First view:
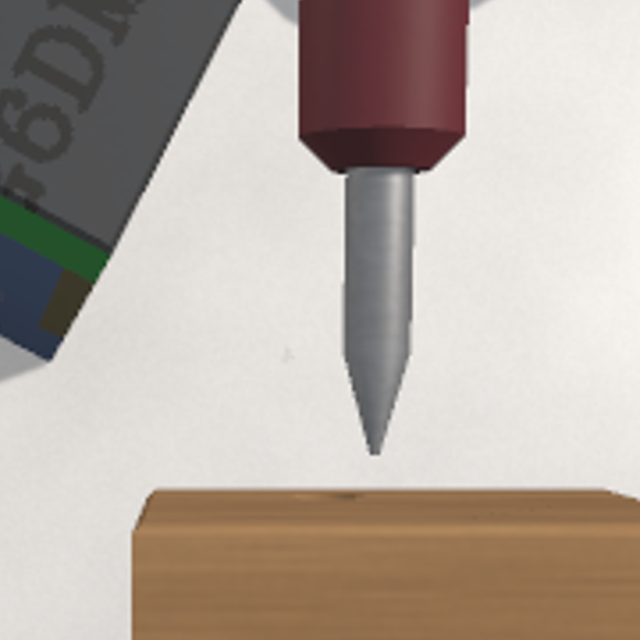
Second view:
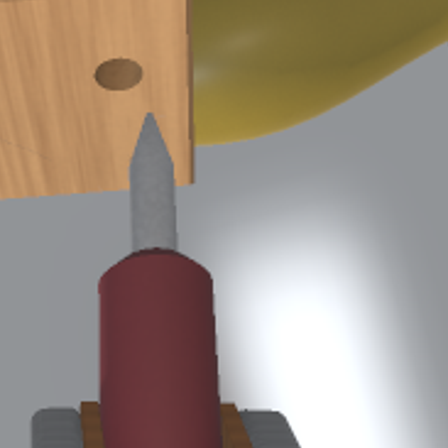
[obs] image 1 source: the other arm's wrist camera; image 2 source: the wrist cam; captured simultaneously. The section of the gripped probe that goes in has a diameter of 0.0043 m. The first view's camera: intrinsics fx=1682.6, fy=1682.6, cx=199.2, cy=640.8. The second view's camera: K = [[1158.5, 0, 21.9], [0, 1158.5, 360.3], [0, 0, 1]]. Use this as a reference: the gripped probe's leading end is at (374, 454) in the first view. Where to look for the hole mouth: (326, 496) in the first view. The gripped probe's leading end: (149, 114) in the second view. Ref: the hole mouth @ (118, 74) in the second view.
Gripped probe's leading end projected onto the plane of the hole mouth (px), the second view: (148, 94)
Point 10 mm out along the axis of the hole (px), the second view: (121, 156)
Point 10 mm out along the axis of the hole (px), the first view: (328, 336)

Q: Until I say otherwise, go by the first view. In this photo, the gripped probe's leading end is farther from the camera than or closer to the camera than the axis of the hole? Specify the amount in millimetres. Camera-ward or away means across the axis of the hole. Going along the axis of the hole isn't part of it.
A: Farther, 3.0 mm

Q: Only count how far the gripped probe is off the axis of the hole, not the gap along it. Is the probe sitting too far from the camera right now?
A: Yes

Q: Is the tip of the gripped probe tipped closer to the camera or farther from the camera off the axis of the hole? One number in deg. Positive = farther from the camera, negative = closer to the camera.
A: 1
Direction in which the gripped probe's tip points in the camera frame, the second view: [0.02, -0.89, 0.46]
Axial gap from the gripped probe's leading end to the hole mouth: 2.5 mm
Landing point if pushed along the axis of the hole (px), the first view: (373, 493)
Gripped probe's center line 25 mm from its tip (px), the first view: (382, 50)

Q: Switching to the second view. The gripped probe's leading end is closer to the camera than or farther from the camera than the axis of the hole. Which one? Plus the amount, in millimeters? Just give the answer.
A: Farther, 3.2 mm

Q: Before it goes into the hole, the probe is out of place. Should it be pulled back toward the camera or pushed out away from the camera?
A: Pulled back

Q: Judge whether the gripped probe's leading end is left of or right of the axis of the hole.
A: Right

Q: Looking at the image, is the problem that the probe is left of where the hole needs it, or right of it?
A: It's right of it.
